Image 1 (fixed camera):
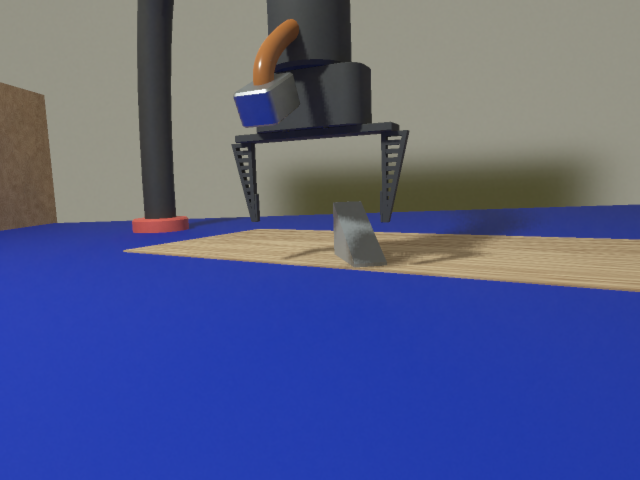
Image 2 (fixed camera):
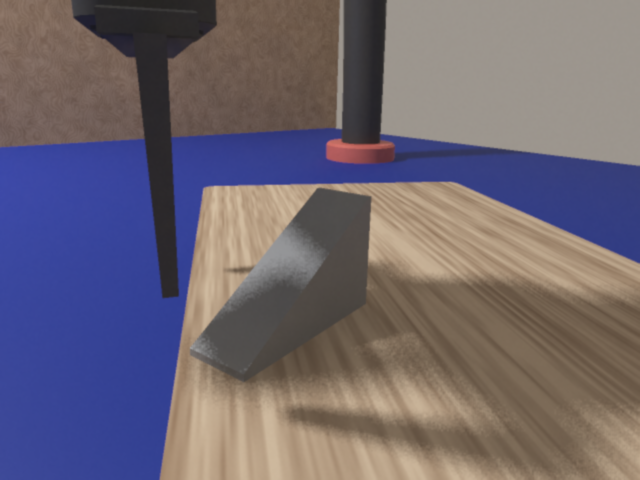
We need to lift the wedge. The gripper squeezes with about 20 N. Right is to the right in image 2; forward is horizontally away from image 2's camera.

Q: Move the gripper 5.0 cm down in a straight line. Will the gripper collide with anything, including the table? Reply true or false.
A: true
